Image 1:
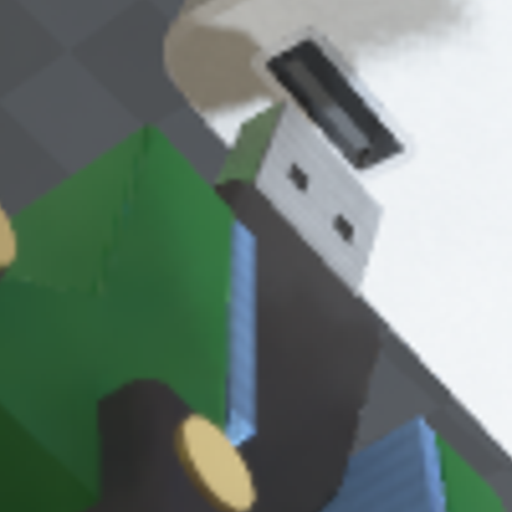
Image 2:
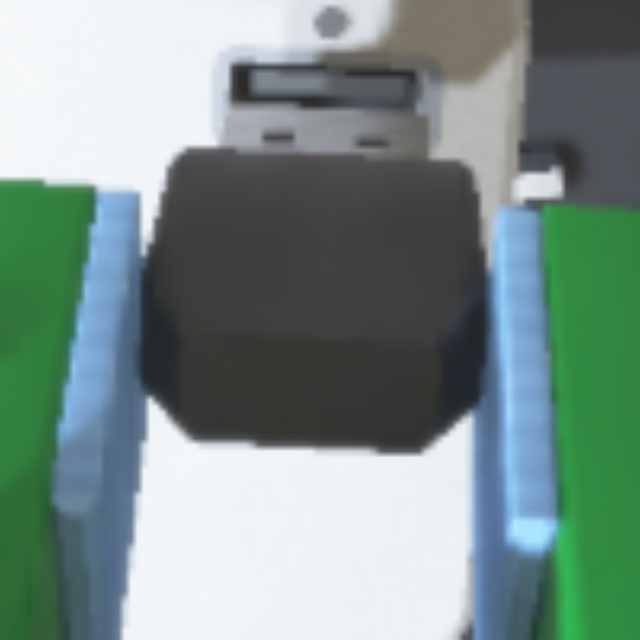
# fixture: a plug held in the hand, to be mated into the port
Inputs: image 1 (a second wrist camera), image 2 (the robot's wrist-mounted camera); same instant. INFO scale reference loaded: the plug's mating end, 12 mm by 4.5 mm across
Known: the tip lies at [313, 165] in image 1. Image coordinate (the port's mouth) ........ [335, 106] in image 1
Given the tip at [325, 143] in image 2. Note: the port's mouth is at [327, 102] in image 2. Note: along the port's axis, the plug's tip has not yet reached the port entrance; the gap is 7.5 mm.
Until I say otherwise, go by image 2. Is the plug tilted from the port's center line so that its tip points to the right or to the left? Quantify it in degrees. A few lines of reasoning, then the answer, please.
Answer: Tip at [325, 143]
30 mm back along its center line: [311, 363]
If it were straight, that would be at [315, 365]
The difference has a component of 4.6 px to the left
At about 21.52 px/mm, that's 4.6 / 21.52 = 0.2 mm
Its rear end leans asin(0.2 / 30) = 0° that way
Final answer: 0°

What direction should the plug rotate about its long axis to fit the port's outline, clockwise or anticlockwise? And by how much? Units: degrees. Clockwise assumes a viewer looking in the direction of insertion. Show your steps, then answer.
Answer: Across its tip, its midline runs from [224, 138] to [426, 148]
Matched to the port, that would run from [224, 138] to [426, 148]
So it's rolled about 0°
Final answer: 0°

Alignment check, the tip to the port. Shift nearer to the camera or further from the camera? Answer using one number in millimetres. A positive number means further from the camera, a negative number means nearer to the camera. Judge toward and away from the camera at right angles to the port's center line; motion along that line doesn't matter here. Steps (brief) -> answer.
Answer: Image 2: tip at [325, 143], port at [327, 102]
Image 1: tip at [313, 165], port at [335, 106]
Let g be the gap along the axis, d the offset away from image 2's camera, and s the offset to the right in image 2
s ≈ 0.0 mm
In image 2 it looks 2.4 mm out along the axis: 0.33 g + 0.95 d = 2.4
In image 1 it looks 4.6 mm out along the axis: 0.62 g - 0.63 d - 0.47 s = 4.6
Solving: g = 7.4 mm, d = 0.0 mm
Final answer: 0.0
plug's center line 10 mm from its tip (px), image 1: [282, 253]
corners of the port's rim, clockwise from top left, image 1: [262, 62], [310, 36], [406, 150], [358, 173]
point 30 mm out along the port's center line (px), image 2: [318, 299]
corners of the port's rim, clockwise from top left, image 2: [229, 61], [428, 70], [423, 143], [227, 133]
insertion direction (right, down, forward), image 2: [0.04, -0.47, 0.88]
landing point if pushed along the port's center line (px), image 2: [327, 101]
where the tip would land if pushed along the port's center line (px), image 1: [335, 107]
